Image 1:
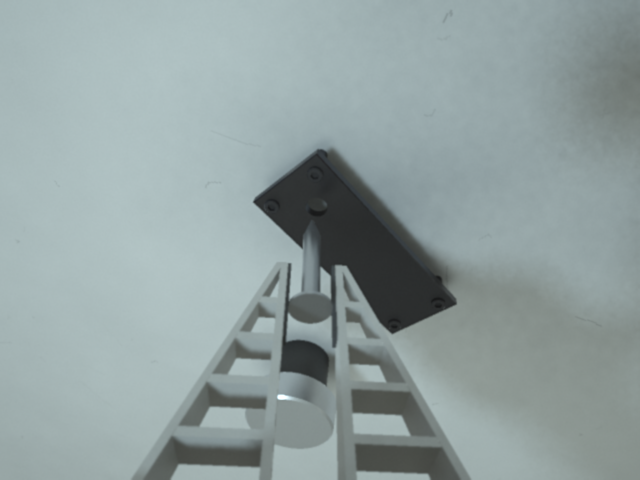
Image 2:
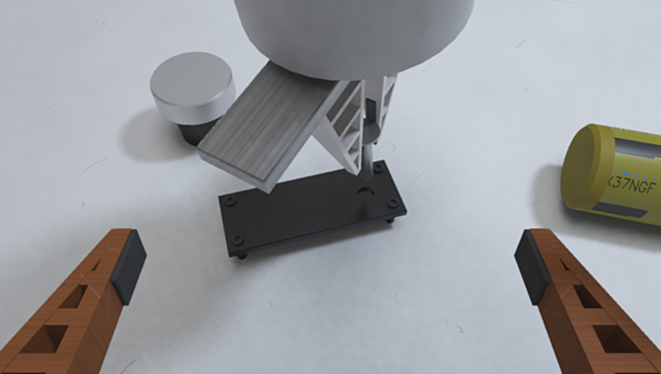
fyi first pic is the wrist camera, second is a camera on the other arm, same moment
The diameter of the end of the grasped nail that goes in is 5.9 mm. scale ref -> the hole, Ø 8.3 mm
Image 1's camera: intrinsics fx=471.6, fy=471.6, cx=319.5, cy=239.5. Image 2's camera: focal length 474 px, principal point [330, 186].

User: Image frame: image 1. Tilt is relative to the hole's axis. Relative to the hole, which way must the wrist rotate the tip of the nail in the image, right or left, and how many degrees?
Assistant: Right, 9 degrees
